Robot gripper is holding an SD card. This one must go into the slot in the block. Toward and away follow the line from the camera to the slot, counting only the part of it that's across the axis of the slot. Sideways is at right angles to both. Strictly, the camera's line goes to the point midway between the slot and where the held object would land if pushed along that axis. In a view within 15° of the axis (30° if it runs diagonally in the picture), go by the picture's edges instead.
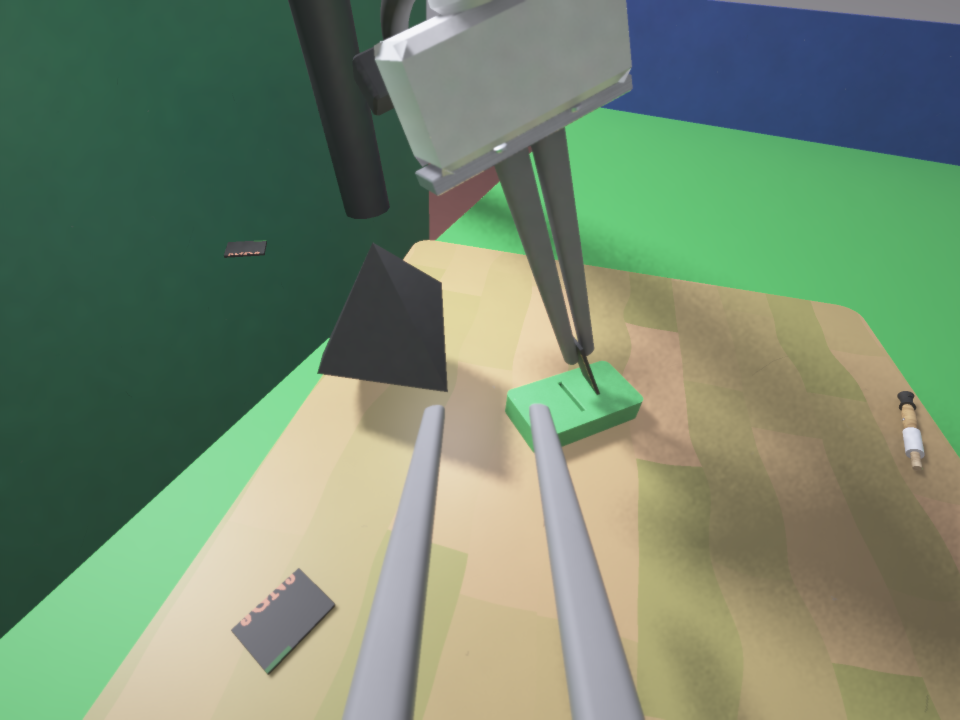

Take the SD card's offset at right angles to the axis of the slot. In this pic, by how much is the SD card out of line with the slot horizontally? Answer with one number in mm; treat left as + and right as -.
-8.8 mm

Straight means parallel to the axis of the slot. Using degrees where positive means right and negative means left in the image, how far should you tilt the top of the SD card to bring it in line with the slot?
29°

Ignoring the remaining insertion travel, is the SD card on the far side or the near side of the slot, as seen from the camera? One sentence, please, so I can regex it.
It is on the far side.

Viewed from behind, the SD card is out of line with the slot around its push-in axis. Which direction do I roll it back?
Counterclockwise

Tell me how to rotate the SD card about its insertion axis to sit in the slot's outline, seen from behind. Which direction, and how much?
Counterclockwise, 15 degrees

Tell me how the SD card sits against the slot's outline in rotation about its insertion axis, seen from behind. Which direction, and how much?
Clockwise, 15 degrees

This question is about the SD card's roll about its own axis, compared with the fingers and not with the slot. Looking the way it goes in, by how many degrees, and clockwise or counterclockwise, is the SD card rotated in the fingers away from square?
It's rotated 15° clockwise away from square.
